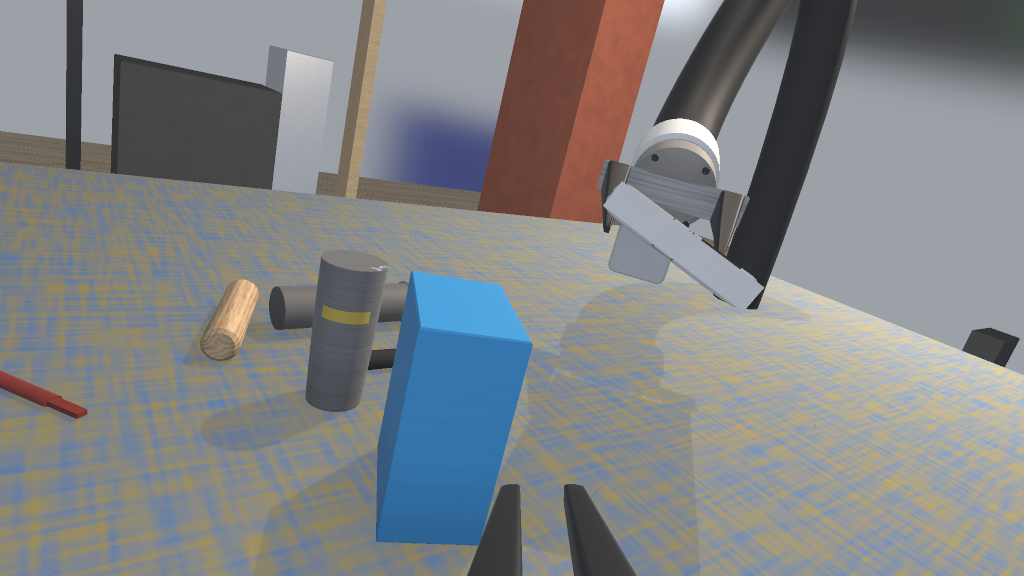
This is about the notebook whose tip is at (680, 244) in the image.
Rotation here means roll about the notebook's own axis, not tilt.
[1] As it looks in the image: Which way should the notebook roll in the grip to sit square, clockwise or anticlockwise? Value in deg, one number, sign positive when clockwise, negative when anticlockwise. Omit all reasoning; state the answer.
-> -21
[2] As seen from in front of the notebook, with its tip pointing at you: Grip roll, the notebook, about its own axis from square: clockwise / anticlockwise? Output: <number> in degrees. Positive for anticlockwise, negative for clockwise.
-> -21
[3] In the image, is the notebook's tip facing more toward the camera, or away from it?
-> Toward
